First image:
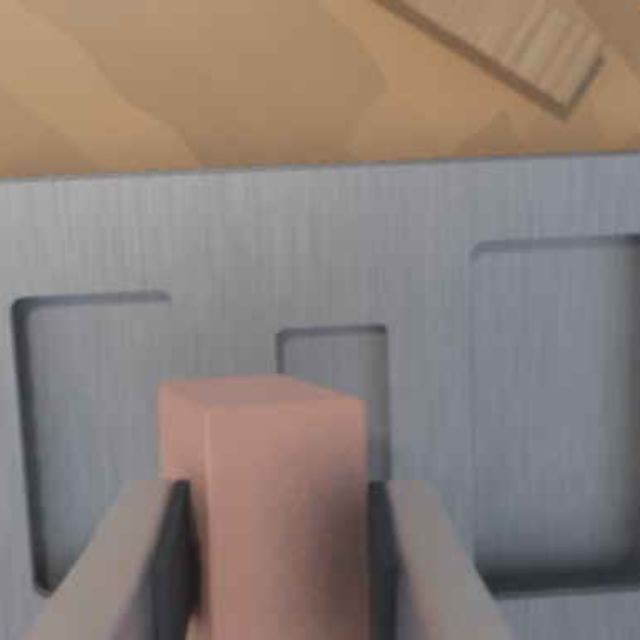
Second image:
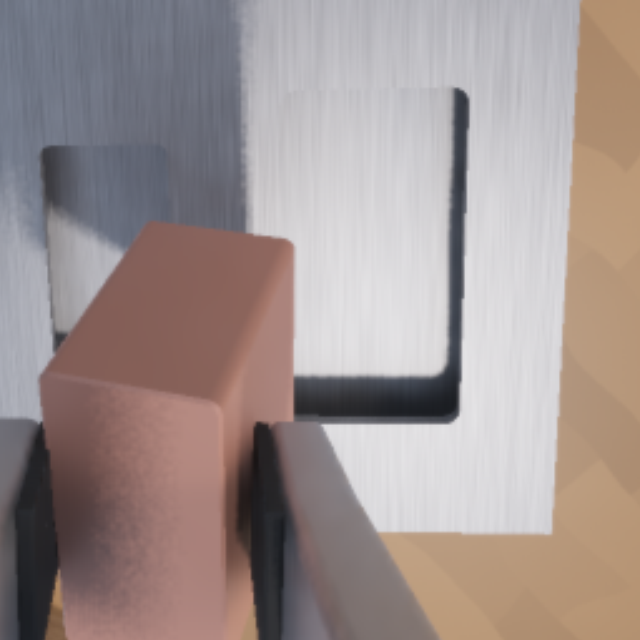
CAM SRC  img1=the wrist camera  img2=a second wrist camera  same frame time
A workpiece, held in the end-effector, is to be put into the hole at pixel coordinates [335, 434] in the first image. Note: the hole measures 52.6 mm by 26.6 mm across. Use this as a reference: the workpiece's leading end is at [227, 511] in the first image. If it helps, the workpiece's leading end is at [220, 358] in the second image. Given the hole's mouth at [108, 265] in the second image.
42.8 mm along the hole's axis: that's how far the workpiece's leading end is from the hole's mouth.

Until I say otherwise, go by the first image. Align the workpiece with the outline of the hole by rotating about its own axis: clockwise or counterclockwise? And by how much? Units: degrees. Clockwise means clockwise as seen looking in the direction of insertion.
counterclockwise, 2°
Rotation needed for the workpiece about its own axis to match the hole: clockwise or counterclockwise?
counterclockwise
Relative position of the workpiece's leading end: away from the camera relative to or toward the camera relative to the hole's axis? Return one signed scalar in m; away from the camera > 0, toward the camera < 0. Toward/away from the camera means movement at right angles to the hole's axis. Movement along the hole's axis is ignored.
-0.0036
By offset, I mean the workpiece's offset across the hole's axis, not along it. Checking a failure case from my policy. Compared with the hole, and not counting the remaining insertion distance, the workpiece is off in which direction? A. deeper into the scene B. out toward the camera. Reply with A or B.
B
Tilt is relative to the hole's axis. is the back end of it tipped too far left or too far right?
right
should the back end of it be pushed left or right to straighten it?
left
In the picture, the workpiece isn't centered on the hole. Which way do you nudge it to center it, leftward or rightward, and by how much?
Rightward, 25.0 mm
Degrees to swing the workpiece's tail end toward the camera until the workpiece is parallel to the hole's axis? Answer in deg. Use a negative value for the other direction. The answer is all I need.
-9
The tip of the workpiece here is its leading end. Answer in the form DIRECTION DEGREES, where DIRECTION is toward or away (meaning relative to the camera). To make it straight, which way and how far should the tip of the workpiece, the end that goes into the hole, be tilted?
toward 9
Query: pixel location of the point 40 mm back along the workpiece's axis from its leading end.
[286, 566]
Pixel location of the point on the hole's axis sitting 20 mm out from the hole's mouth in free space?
[344, 466]
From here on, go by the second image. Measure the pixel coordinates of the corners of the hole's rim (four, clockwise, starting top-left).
[38, 146], [166, 143], [176, 379], [55, 378]
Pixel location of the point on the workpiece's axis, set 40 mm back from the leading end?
[143, 520]
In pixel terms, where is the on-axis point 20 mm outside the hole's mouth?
[95, 301]
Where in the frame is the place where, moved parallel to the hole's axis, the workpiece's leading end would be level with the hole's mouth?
[228, 269]
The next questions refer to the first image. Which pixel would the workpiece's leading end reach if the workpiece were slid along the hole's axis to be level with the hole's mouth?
[228, 435]
